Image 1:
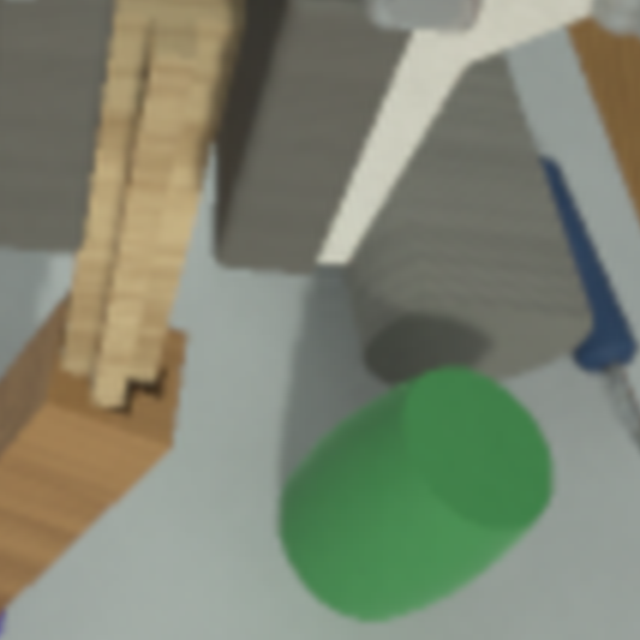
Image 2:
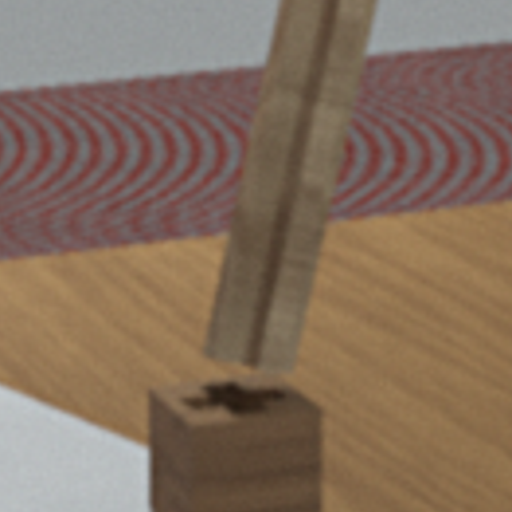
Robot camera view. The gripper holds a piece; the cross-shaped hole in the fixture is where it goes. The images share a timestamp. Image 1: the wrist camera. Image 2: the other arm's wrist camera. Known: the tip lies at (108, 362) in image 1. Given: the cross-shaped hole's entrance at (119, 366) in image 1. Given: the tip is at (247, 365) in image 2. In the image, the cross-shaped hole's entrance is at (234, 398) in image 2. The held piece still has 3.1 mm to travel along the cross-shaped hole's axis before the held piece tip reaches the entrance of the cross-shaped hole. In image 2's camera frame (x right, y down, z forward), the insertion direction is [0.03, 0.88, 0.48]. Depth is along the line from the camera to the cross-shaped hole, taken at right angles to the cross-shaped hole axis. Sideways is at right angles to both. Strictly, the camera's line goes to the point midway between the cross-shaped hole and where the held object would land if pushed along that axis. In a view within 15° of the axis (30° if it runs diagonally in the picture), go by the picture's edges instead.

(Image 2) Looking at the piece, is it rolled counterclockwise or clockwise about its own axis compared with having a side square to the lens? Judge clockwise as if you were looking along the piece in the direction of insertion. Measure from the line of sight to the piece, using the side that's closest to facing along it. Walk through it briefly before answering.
Across its tip, its midline runs from (208, 357) to (285, 372)
Square to the camera, that would run from (203, 355) to (291, 375)
So it's rolled about 30° counterclockwise
Answer: Counterclockwise
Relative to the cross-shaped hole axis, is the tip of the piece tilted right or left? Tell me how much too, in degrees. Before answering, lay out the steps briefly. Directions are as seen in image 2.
Tip at (247, 365)
30 mm back along its center line: (307, 97)
If it were straight, that would be at (248, 96)
The difference has a component of 59.9 px right
At about 9.0 px/mm, that's 59.9 / 9.0 = 6.7 mm
Its top leans asin(6.7 / 30) = 13° that way, so its tip points left
Answer: 13° left
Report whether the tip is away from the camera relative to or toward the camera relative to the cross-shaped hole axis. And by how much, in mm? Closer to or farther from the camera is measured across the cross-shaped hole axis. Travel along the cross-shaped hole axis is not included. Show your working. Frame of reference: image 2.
Image 2: tip at (247, 365), cross-shaped hole at (234, 398)
Image 1: tip at (108, 362), cross-shaped hole at (119, 366)
Let g be the gap along the axis, d the offset away from image 2's camera, and s the offset to the right in image 2
s ≈ 1.5 mm
In image 2 it looks 3.7 mm out along the axis: 0.95 g + 0.3 d = 3.7
In image 1 it looks -0.5 mm out along the axis: 0.58 g - 0.81 d - 0.09 s = -0.5
Solving: g = 3.1 mm, d = 2.6 mm
Answer: 2.6 mm away
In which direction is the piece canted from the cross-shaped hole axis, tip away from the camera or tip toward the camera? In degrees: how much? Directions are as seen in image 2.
14° toward
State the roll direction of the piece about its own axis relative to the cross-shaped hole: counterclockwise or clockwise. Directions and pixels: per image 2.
Counterclockwise
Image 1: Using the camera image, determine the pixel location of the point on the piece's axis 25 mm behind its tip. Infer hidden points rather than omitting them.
(126, 267)
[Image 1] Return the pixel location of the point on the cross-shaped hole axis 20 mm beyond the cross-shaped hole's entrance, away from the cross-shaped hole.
(191, 286)
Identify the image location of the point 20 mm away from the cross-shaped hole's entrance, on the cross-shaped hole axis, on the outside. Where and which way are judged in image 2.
(234, 222)
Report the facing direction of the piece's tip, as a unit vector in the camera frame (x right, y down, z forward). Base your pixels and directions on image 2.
[-0.21, 0.94, 0.25]
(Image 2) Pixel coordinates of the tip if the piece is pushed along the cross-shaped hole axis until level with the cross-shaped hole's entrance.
(247, 391)
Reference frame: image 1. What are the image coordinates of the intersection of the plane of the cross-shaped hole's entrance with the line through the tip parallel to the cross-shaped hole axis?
(98, 373)
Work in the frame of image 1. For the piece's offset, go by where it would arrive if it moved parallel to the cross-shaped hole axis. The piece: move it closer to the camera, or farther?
Farther
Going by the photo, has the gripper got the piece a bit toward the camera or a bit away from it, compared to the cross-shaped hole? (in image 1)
A bit toward the camera, 2.7 mm.
